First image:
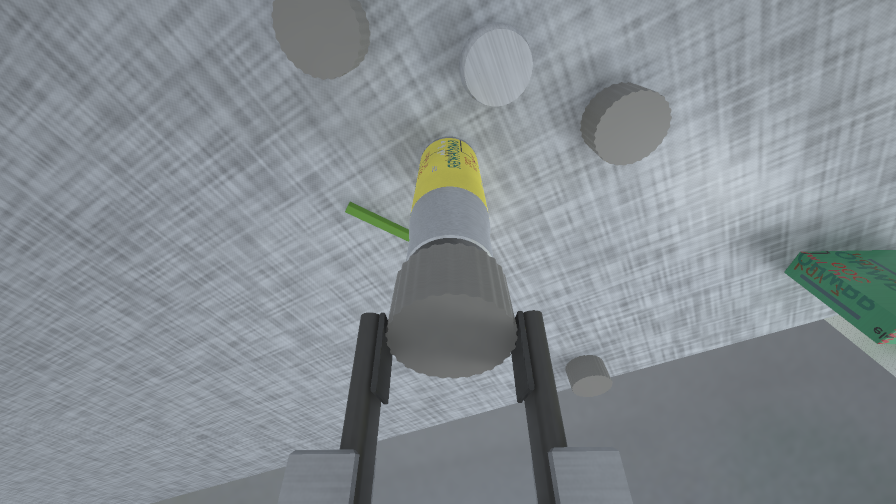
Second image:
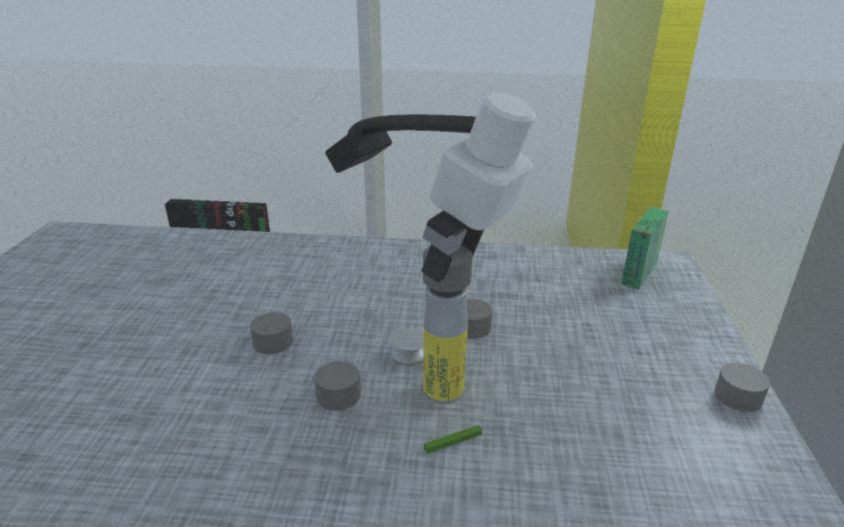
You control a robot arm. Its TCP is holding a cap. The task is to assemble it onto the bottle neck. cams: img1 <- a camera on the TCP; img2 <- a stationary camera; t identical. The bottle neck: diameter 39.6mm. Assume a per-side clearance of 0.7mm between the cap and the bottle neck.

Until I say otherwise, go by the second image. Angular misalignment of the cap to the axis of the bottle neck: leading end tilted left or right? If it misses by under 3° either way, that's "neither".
neither
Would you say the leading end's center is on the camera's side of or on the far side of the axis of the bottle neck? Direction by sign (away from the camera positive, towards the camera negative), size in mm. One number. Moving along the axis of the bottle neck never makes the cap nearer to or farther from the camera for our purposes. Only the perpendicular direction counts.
0
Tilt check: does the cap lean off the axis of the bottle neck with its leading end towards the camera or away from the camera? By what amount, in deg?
0°
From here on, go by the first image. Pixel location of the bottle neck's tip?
[450, 273]
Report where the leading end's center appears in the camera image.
[450, 287]
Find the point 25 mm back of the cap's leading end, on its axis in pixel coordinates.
[451, 336]
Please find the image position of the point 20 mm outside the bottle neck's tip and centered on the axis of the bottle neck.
[450, 307]
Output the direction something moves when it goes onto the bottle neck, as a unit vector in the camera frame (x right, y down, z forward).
[0.00, -0.60, 0.80]
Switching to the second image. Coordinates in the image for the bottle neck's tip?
[446, 287]
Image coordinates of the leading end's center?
[446, 279]
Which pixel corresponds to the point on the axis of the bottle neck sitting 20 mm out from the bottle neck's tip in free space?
[447, 269]
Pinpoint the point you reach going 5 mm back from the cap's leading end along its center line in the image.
[447, 274]
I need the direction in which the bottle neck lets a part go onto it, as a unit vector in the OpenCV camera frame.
[0.00, 0.87, 0.49]
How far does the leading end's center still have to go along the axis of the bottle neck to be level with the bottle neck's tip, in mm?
9 mm
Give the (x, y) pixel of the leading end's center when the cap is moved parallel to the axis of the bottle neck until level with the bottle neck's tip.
[446, 287]
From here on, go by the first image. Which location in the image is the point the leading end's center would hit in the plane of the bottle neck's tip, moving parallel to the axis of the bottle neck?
[450, 273]
